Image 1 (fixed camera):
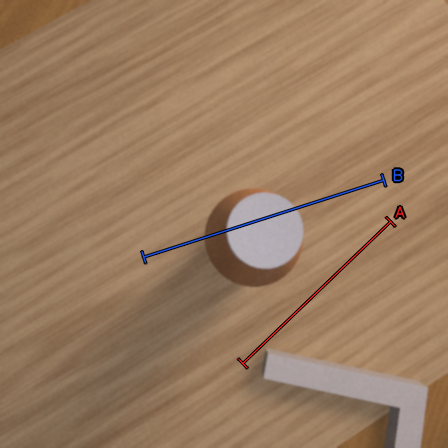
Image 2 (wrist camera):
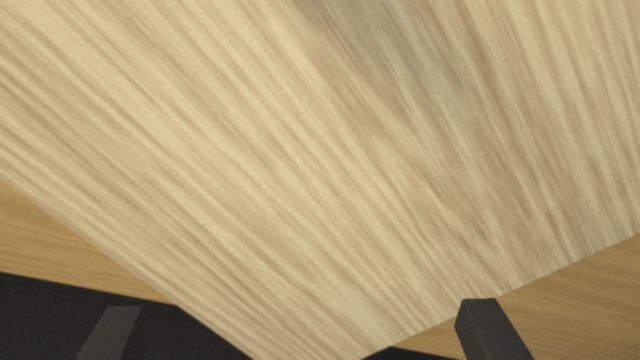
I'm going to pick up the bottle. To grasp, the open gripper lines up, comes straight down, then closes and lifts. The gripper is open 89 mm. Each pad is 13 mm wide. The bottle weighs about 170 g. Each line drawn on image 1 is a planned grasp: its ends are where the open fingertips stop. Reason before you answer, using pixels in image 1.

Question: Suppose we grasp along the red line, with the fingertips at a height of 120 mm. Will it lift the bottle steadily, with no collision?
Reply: Open fingertips: (242, 363) and (390, 221)
Way in: clear.
Between the pads: nothing. They close 15 mm to the side of it.
Answer: No
